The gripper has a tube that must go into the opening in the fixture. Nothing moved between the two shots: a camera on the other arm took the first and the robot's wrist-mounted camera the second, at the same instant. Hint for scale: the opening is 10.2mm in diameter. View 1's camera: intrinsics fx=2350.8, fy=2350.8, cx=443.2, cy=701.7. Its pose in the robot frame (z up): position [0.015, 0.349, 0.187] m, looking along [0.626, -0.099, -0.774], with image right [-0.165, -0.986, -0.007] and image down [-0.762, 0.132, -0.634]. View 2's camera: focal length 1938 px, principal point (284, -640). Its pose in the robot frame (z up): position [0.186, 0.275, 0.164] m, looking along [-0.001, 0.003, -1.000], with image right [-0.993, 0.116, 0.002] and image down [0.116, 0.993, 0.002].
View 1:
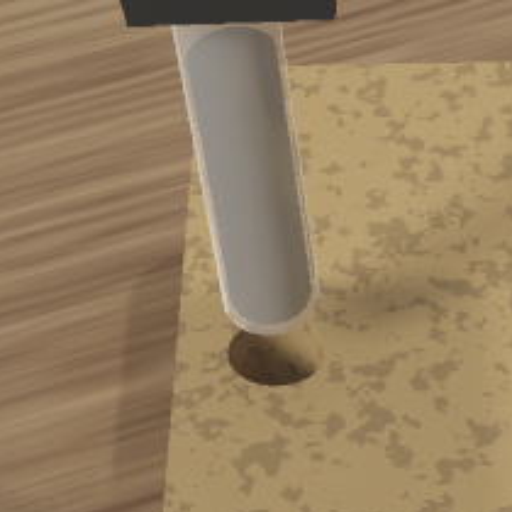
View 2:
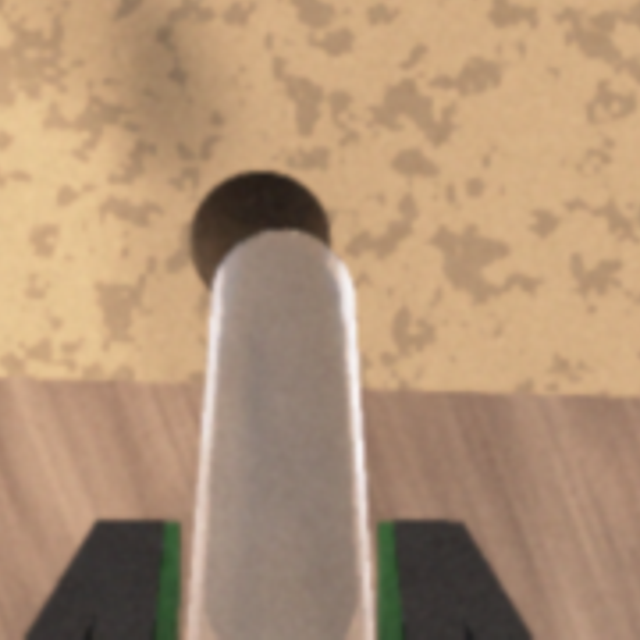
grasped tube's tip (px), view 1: (273, 305)
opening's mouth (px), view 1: (277, 351)
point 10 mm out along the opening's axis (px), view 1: (271, 275)
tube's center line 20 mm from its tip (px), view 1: (245, 140)
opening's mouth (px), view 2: (260, 241)
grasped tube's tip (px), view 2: (282, 291)
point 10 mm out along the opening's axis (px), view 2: (258, 310)
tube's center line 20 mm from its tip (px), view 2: (281, 481)
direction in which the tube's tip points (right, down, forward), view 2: [0.00, -0.07, 1.00]
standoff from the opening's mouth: 7 mm
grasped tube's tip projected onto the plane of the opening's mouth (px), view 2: (282, 241)
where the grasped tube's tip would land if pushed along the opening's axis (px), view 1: (277, 362)
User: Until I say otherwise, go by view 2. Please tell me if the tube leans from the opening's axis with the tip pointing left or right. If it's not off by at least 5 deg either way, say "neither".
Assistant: neither
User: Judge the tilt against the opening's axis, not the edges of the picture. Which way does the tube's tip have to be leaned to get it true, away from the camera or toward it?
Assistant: Away
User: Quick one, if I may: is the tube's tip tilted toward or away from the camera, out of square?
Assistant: Toward
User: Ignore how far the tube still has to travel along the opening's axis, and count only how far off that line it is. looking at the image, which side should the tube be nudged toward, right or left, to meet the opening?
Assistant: left
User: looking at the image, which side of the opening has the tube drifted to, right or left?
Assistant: right
